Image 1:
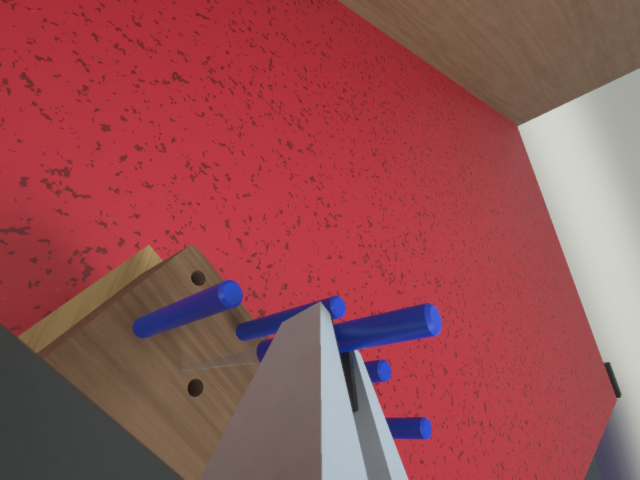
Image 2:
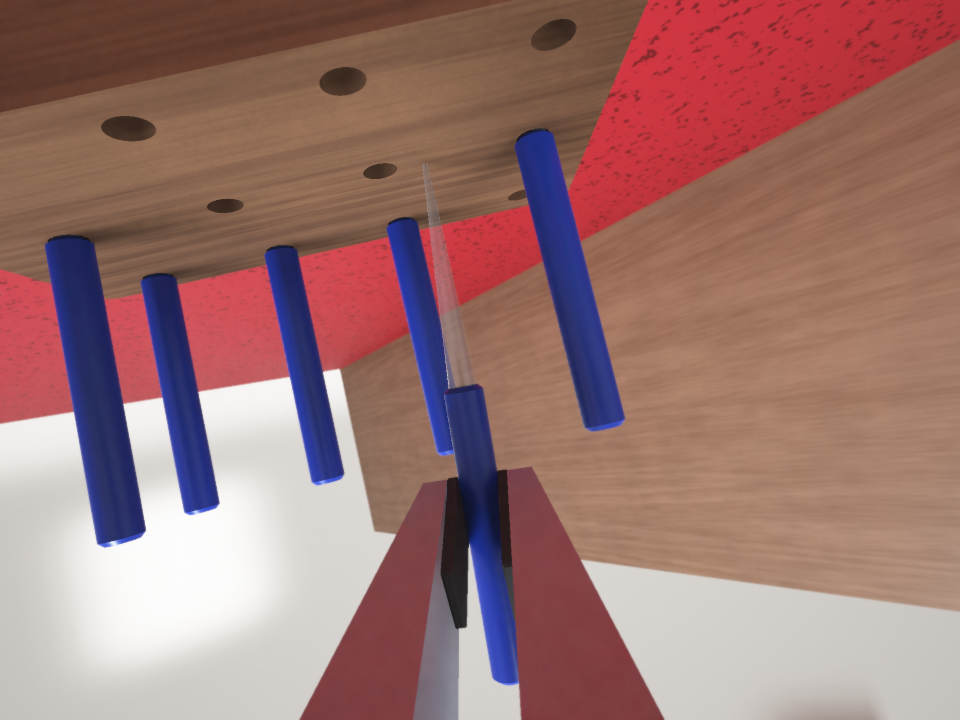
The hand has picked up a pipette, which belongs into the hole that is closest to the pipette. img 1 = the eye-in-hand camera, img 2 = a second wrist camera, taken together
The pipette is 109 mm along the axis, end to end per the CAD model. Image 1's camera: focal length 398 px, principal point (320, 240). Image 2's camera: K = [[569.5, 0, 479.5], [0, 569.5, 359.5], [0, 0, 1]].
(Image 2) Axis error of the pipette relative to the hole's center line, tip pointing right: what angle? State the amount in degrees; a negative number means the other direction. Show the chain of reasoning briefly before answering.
Tip at (424, 164)
50 mm back along its center line: (465, 400)
If it were straight, that would be at (479, 397)
The difference has a component of 14.0 px left
At about 4.86 px/mm, that's 14.0 / 4.86 = 2.9 mm
Its tail end leans asin(2.9 / 50) = 3° that way, so its tip points right
Answer: 3

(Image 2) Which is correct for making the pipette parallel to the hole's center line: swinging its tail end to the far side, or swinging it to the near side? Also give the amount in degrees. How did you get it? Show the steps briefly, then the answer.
If it were straight, the pipette would be seen about 66° from end-on
It's seen about 71° from end-on
Its tail end leans 71 - 66 = 5° to the far side, so its tip points to the near side
Answer: 5 deg to the near side

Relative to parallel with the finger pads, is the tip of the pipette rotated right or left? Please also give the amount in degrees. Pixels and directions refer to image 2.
0 deg
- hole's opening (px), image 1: (195, 387)
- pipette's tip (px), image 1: (182, 369)
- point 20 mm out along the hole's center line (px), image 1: (222, 384)
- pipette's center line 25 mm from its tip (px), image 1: (221, 361)
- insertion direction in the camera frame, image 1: [-0.70, 0.30, 0.64]
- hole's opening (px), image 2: (380, 171)
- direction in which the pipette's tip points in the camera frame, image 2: [-0.17, -0.99, -0.01]
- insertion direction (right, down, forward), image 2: [-0.23, -0.97, 0.08]
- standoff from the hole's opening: 0.2 mm
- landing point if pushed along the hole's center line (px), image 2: (424, 163)
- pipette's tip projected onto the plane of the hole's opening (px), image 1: (182, 369)

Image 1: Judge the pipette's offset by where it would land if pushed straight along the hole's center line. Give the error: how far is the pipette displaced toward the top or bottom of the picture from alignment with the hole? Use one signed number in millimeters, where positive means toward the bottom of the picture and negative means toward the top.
-7.8 mm

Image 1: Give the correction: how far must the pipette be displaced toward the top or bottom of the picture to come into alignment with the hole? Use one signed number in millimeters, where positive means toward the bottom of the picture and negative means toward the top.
+7.8 mm

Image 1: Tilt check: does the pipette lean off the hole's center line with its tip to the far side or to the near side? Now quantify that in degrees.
6 deg to the near side

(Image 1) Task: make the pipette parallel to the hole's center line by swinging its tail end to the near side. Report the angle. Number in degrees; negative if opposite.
6
